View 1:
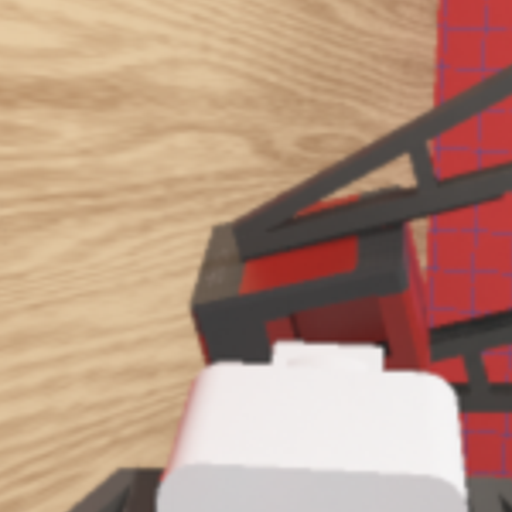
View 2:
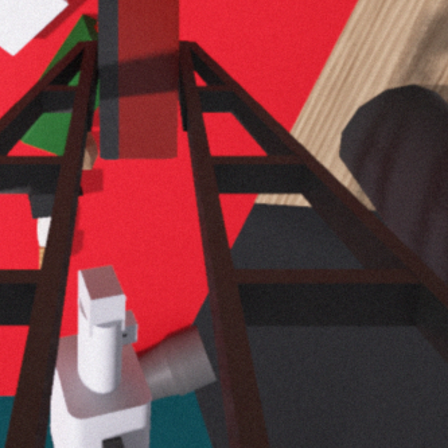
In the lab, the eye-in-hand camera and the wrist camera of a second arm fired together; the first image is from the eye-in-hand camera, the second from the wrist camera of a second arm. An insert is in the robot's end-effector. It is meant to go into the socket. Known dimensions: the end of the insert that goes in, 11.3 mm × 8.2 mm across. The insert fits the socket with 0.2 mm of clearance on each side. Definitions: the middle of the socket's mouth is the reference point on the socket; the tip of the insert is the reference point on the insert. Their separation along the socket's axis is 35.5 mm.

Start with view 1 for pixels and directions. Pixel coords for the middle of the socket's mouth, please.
[340, 335]

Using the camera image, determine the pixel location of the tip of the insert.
[327, 379]

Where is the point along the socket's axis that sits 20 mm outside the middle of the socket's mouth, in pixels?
[336, 395]

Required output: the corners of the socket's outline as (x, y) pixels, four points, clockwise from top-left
[288, 314], [377, 294], [392, 356], [304, 375]

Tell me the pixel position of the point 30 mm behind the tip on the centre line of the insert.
[317, 490]

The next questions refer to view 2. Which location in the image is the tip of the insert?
[101, 281]

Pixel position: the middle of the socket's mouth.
[136, 138]

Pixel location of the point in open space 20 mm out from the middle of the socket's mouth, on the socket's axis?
[136, 218]

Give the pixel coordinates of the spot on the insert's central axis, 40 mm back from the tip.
[97, 423]

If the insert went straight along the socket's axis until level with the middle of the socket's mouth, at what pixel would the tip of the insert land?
[99, 142]

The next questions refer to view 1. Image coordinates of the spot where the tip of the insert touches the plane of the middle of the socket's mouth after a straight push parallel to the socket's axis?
[336, 274]

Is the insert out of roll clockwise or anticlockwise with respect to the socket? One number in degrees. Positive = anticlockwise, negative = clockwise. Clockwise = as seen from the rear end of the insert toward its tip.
-16

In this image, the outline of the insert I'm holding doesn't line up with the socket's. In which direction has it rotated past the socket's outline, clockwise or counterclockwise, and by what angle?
Clockwise, 16°.

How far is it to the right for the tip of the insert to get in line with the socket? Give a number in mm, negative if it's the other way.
1.1

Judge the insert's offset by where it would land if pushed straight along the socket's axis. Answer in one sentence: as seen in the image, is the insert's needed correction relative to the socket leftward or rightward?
Its needed correction is rightward.

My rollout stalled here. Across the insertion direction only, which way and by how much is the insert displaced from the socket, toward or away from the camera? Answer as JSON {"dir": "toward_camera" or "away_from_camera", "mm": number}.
{"dir": "toward_camera", "mm": 8.1}

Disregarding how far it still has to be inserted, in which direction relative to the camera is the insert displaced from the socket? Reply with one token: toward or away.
toward

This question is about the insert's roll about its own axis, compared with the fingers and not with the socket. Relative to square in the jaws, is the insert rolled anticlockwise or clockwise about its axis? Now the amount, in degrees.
clockwise, 1°

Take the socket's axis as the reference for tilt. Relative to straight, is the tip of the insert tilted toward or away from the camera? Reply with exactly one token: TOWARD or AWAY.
AWAY

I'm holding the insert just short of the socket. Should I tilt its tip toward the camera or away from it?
Toward the camera.
